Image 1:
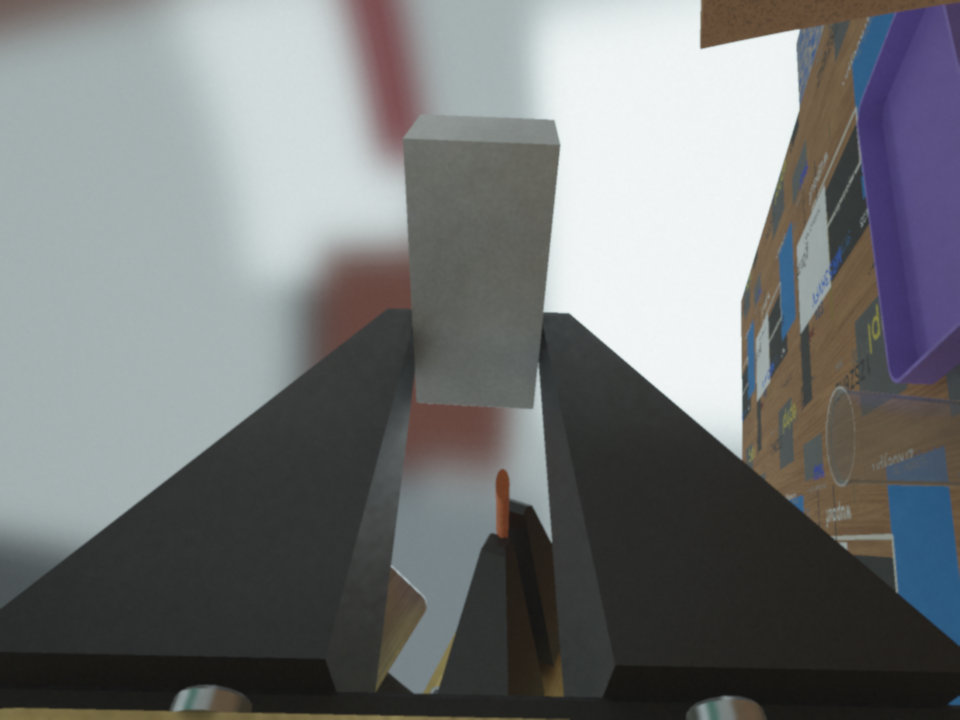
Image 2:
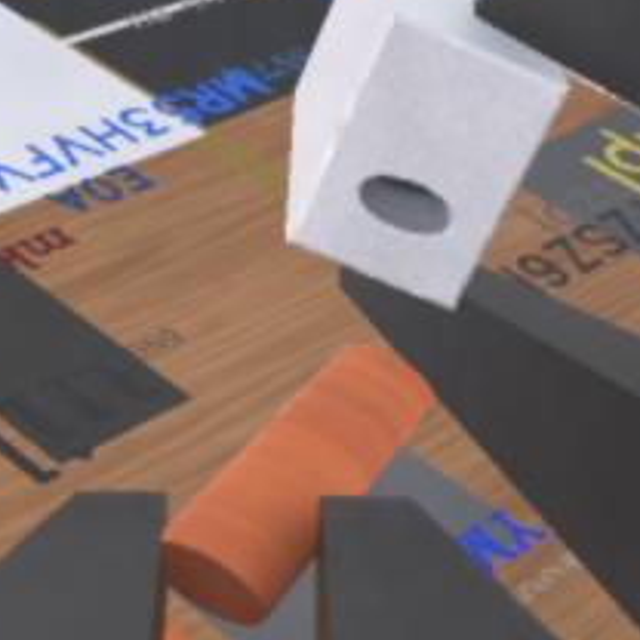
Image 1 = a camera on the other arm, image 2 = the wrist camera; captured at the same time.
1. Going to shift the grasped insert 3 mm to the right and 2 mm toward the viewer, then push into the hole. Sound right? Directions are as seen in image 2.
Not yet. Swing the grasped insert's rear end 17.0° to the right and 7.8° away from the viewer, pivoting on its tip. Then make that move, and guide it straight in.

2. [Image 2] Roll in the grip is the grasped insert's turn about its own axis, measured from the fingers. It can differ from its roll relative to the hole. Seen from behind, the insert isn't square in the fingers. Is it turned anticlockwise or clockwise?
clockwise

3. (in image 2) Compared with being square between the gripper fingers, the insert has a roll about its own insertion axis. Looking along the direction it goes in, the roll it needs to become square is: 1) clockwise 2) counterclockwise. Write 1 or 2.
2
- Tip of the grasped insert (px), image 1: (502, 484)
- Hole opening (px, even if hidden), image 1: (495, 382)
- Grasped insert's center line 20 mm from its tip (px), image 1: (502, 515)
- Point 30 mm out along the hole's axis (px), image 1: (490, 484)
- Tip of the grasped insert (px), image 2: (387, 376)
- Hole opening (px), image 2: (405, 206)
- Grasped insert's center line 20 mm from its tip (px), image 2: (302, 473)
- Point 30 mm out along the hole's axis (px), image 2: (419, 344)
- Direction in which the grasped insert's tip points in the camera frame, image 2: [0.37, -0.43, 0.82]
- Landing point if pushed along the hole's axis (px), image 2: (378, 229)
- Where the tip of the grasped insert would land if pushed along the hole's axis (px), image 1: (510, 379)
